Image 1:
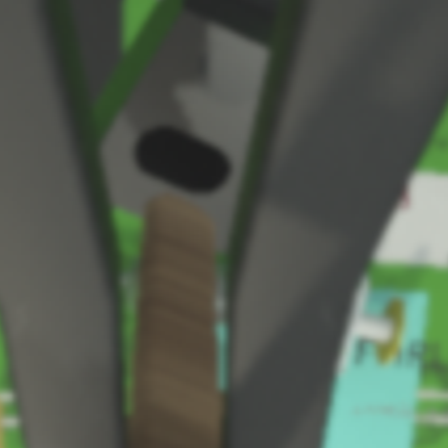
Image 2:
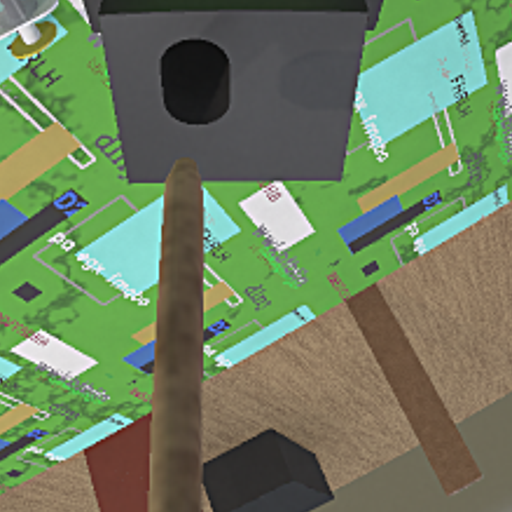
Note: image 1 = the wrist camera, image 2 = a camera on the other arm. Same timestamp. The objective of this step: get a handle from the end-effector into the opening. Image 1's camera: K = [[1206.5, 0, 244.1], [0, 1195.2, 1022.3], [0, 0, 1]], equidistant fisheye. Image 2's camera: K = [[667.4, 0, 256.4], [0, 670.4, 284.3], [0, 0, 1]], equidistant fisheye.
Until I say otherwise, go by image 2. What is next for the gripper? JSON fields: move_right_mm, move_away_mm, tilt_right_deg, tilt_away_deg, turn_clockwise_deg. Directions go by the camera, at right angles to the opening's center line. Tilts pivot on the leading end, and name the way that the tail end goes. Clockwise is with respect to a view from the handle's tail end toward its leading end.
{"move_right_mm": 0.5, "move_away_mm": -0.1, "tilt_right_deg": 0, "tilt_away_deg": 0, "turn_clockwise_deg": 0}
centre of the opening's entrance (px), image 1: (182, 160)
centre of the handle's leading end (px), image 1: (179, 206)
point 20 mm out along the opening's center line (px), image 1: (180, 215)
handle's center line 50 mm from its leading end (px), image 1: (175, 405)
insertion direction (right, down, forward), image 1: [-0.03, -0.89, 0.45]
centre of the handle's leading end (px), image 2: (186, 175)
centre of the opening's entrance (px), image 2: (195, 84)
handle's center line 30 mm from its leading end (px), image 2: (177, 436)
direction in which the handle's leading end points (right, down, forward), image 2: [-0.03, -0.83, 0.55]
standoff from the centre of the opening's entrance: 16 mm
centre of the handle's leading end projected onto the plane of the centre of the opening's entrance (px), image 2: (191, 84)
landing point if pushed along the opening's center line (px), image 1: (180, 163)
